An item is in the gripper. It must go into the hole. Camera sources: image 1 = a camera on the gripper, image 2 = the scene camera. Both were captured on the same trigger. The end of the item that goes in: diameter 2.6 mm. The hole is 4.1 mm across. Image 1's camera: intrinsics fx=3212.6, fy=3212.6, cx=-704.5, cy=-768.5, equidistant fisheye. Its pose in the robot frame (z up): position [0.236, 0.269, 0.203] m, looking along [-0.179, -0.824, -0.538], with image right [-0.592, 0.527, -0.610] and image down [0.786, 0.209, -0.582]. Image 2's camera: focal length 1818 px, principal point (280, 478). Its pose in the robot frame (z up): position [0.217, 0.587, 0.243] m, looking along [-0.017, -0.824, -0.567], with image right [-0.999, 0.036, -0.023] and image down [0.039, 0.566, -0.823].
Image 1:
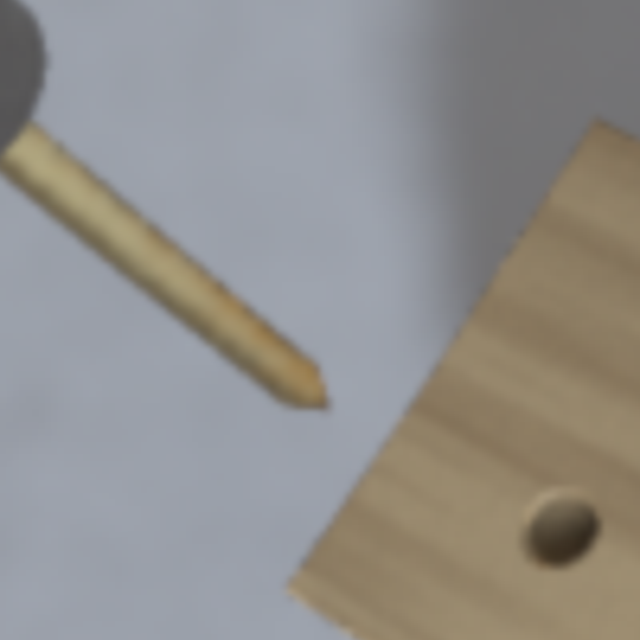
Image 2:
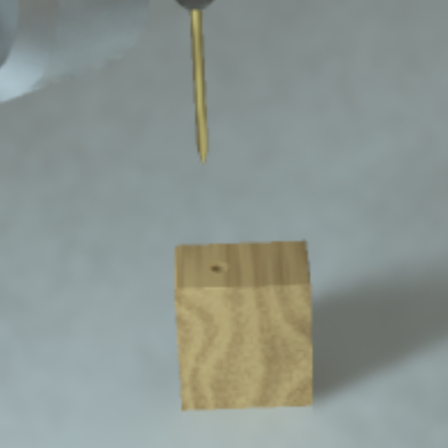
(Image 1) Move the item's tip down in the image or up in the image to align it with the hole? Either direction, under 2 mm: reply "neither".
neither
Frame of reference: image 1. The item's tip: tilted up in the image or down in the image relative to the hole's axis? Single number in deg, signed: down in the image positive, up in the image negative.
0
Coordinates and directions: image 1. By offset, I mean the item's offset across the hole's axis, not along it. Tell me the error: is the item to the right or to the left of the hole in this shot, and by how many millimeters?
To the left, 3.7 millimeters
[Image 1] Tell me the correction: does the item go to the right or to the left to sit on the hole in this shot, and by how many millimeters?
To the right, 3.7 millimeters
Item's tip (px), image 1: (327, 407)
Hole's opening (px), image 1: (560, 528)
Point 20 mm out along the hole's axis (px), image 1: (438, 420)
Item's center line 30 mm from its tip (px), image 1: (60, 185)
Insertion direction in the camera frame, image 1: [0.61, 0.58, 0.54]
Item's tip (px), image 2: (203, 164)
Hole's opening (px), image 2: (219, 267)
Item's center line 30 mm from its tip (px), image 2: (197, 43)
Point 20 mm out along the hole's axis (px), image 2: (216, 192)
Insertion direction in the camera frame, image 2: [0.02, 0.82, 0.57]
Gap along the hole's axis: 26.3 mm
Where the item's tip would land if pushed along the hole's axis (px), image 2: (208, 263)
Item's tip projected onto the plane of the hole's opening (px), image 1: (500, 551)
